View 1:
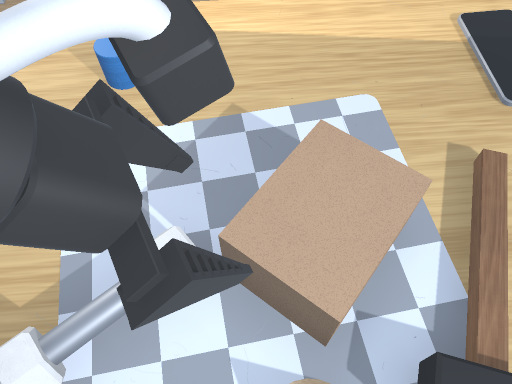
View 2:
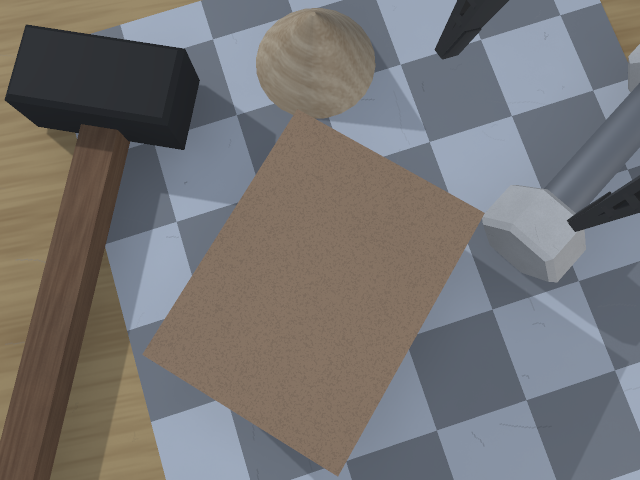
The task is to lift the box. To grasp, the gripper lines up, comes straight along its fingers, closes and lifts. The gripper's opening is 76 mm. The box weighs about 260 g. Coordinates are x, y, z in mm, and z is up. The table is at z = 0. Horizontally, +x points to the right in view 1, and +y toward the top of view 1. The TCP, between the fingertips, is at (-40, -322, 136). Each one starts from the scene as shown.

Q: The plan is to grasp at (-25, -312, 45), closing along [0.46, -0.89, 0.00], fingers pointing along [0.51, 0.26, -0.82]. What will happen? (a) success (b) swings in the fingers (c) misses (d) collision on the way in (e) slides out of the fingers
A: e

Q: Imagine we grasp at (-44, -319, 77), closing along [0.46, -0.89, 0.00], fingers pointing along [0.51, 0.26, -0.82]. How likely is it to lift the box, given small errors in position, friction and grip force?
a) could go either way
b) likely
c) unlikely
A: c
